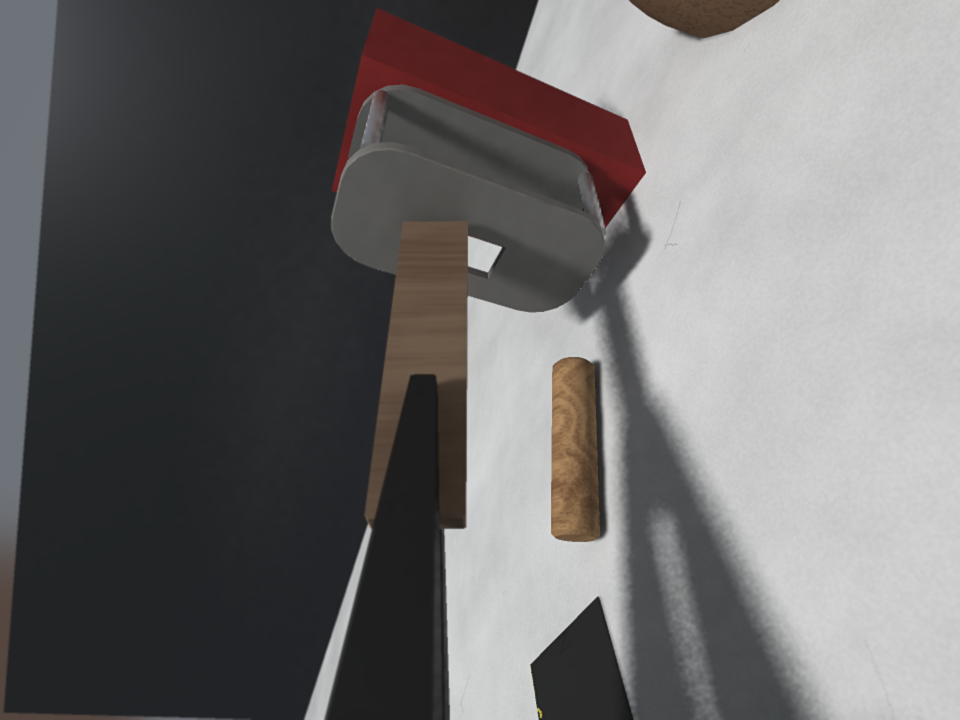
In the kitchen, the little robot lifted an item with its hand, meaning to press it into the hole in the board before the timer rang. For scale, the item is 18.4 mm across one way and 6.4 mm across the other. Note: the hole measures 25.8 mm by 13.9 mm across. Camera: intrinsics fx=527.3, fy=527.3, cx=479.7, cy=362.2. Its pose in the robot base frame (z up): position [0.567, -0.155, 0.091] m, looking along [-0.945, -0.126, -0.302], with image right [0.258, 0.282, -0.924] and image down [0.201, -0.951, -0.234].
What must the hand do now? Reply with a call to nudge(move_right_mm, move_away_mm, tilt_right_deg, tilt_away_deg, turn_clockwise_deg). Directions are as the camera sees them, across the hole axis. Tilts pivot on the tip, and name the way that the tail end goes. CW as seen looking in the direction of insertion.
nudge(6.9, 8.6, 0, 1, 22)

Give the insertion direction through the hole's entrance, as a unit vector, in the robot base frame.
[-0.74, 0.67, 0.00]

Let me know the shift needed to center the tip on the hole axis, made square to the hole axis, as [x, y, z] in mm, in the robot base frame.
[-4.1, -4.6, -9.1]

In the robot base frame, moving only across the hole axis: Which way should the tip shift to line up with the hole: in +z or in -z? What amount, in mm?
-z, 9.1 mm

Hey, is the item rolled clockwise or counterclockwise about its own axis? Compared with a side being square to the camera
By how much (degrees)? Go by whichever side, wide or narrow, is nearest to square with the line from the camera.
Counterclockwise, 7°

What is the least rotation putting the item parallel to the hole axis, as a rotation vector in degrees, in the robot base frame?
[0, 0, -1]

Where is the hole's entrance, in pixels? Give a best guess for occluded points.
(458, 251)

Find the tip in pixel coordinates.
(436, 229)

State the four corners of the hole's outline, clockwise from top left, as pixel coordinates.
(424, 220), (506, 247), (488, 279), (410, 255)

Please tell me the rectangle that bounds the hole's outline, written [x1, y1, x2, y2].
[410, 220, 506, 279]

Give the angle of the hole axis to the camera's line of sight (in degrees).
40°

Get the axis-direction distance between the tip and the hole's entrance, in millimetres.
1.2 mm

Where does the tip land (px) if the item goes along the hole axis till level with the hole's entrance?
(436, 226)

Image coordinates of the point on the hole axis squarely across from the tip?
(458, 254)

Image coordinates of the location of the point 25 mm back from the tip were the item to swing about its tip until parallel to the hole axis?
(431, 290)
